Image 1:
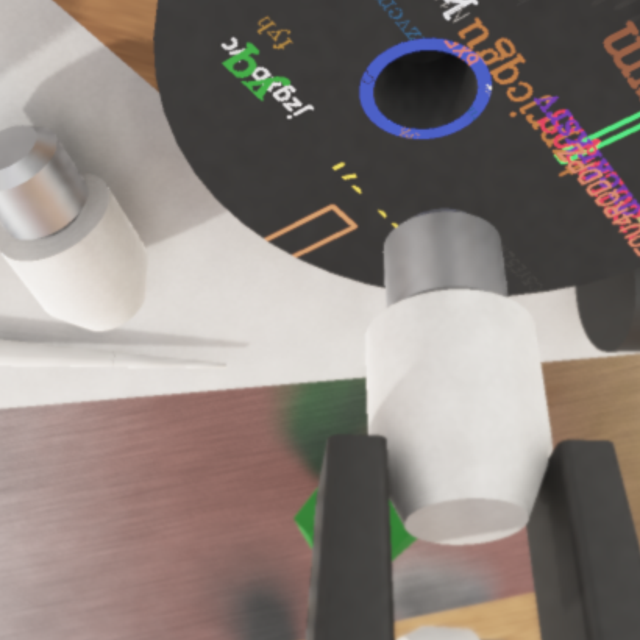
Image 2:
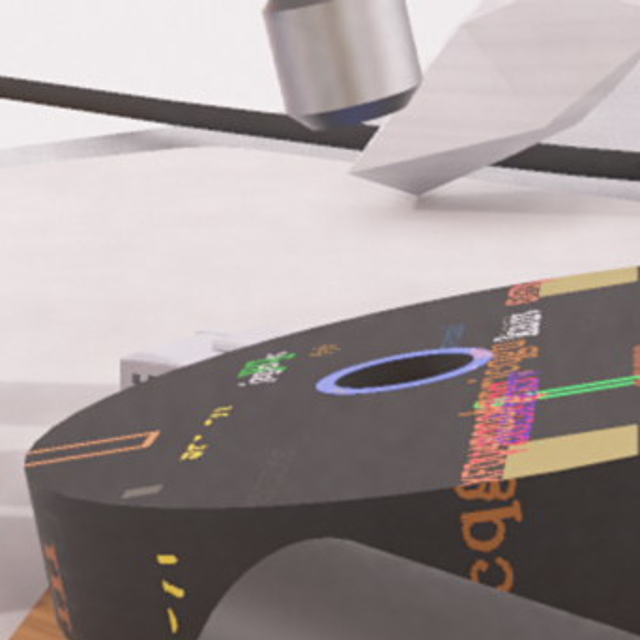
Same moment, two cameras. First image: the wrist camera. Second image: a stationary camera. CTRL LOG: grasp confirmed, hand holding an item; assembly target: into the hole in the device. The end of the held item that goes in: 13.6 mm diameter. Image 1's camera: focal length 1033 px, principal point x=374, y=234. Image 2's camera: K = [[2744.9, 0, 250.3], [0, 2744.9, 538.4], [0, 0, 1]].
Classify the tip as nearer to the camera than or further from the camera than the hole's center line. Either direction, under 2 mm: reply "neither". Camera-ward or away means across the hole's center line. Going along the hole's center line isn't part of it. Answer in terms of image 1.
neither
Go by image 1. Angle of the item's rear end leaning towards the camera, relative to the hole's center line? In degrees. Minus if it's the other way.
-4.0
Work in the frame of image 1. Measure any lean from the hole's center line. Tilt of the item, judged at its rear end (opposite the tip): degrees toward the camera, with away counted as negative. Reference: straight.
-4.0°
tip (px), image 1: x=440, y=233
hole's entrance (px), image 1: x=425, y=90
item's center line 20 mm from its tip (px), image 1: x=454, y=385
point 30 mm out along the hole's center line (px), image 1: x=444, y=266
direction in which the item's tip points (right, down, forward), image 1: [-0.03, -0.80, 0.60]
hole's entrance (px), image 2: x=404, y=370
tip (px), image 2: x=359, y=116
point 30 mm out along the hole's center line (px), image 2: x=349, y=67
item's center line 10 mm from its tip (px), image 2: x=335, y=14
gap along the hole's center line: 25 mm
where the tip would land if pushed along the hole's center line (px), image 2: x=405, y=370
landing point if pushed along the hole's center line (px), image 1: x=425, y=90
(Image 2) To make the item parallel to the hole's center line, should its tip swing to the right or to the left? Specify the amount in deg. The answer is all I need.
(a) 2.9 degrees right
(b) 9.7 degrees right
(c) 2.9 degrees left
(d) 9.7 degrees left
c
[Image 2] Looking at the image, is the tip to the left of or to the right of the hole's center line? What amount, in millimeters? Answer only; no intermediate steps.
0 mm
